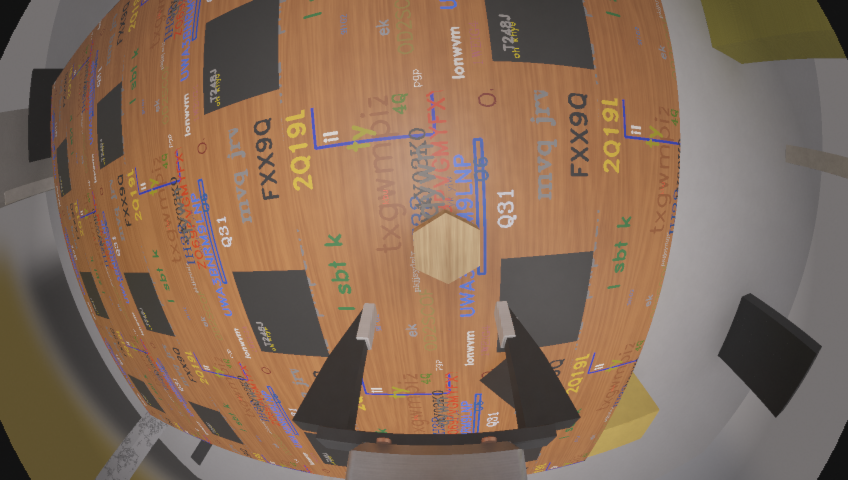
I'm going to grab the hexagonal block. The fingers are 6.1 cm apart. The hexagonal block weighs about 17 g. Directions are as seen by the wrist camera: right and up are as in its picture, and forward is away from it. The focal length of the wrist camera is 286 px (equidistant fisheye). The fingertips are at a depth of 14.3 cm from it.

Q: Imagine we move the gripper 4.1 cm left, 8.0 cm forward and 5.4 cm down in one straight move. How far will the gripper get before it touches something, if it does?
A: All the way

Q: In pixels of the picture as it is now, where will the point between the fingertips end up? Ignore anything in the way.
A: (381, 348)

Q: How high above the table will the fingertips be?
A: 3.2 cm

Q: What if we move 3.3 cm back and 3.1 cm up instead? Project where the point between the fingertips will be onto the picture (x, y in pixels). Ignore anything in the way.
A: (439, 251)

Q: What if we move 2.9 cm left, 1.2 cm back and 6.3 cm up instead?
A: (375, 181)

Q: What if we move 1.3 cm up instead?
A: (435, 283)

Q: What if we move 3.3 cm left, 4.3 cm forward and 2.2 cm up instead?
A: (383, 259)
